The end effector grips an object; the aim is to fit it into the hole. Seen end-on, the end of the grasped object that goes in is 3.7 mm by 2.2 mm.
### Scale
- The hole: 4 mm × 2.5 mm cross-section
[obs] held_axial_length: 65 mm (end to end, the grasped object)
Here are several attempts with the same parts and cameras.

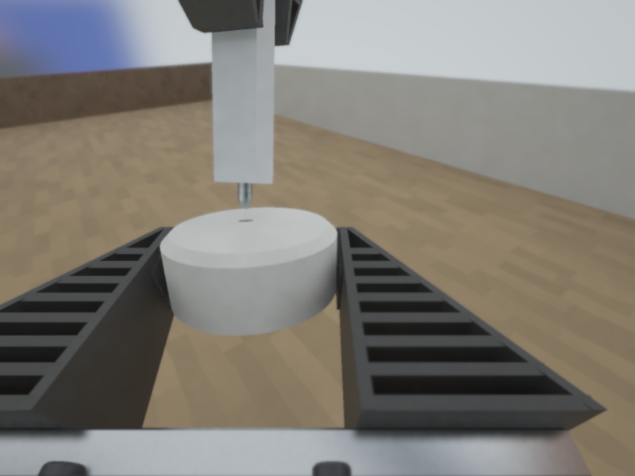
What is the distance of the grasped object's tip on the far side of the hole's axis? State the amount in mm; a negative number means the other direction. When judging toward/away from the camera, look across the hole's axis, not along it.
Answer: 0.0

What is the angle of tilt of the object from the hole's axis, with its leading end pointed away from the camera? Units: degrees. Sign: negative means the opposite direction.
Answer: -8
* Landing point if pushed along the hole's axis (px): (246, 220)
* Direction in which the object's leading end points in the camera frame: [-0.04, 0.98, 0.17]

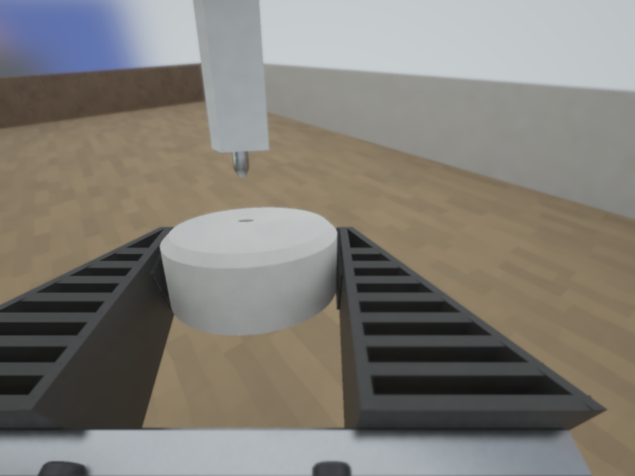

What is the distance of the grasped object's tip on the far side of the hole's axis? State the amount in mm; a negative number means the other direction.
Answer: -1.0

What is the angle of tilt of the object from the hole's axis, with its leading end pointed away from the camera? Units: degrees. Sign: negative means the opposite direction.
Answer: 3
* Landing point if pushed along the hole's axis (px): (246, 221)
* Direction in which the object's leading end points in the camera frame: [0.01, 0.93, 0.37]
